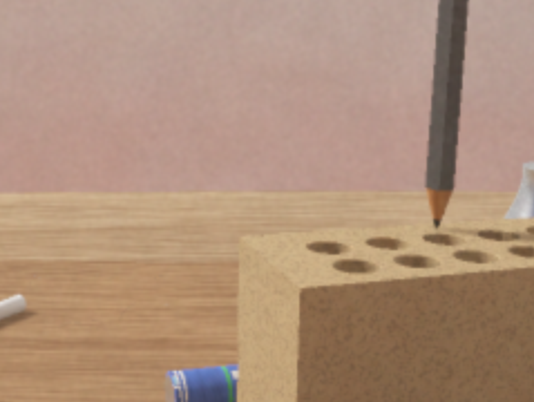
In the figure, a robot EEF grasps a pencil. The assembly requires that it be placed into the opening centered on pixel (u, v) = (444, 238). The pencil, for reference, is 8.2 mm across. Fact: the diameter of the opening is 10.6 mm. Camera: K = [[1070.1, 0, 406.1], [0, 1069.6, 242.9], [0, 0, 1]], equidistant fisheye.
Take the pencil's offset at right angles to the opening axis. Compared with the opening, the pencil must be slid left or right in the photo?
Right

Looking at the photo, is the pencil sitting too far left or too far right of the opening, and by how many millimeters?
Too far left, 2.3 mm

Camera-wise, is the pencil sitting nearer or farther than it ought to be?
farther
